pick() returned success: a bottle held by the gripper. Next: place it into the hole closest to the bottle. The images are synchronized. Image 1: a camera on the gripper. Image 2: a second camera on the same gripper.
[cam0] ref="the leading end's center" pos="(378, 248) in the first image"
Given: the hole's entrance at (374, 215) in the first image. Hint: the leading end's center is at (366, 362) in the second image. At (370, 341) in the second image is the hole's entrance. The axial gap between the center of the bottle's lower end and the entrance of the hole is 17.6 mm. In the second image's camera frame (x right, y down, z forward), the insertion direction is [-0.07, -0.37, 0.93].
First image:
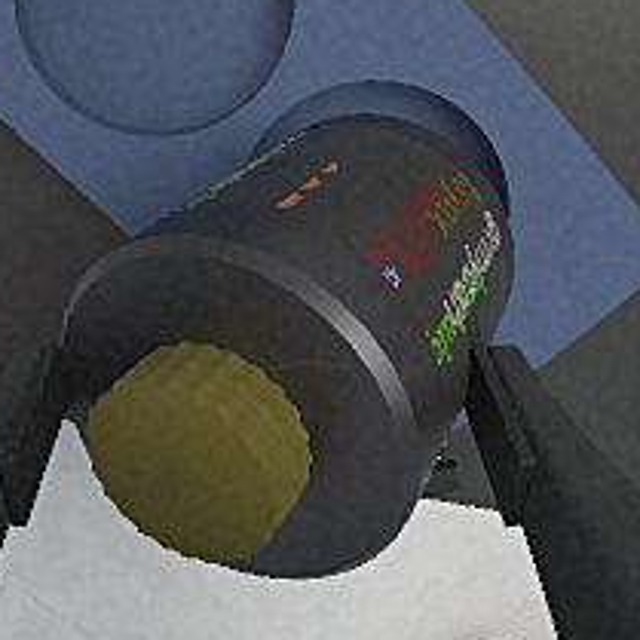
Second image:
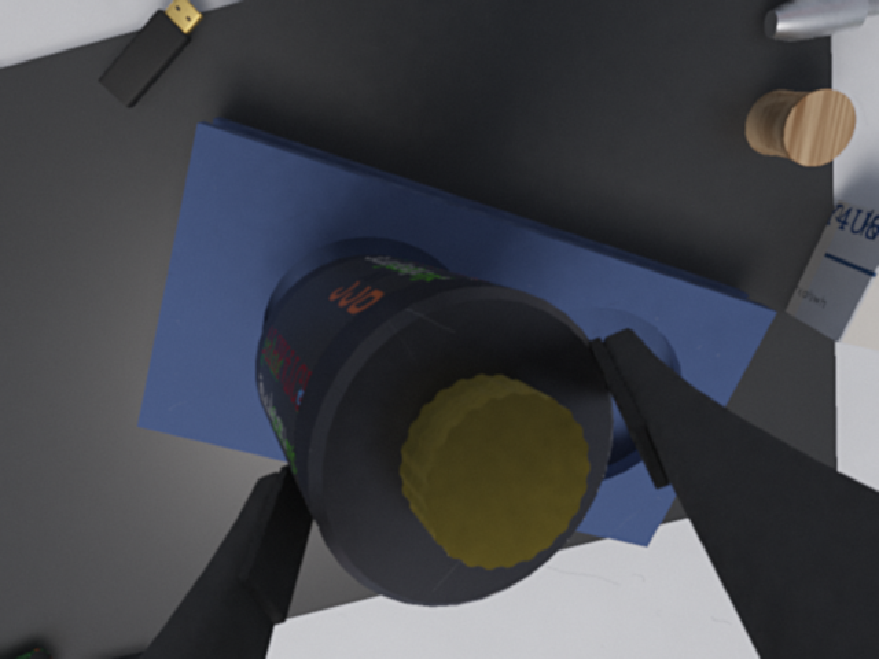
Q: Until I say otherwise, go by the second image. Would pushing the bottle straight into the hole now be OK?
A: No. Tilt the bottle's back end 17 degrees to the left and 12 degrees away from the viewer, pivoting on its leading end. Then guide it straight in.

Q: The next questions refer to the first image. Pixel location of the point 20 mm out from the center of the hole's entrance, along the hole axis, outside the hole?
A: (376, 249)

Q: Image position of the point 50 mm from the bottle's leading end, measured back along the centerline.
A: (284, 356)

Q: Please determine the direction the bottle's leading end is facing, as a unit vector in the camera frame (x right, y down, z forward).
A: [0.45, -0.38, 0.81]

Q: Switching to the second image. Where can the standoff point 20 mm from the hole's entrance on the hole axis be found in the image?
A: (369, 368)

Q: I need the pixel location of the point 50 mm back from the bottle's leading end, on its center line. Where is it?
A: (431, 416)

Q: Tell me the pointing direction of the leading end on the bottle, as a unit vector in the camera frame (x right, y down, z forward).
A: [-0.38, -0.19, 0.90]

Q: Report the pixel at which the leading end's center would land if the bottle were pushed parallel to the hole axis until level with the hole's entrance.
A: (368, 339)

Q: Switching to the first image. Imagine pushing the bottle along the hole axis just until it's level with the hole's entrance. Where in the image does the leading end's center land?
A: (375, 219)

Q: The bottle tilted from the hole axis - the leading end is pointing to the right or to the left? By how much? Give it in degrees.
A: Right, 21 degrees

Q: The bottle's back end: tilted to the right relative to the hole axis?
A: No
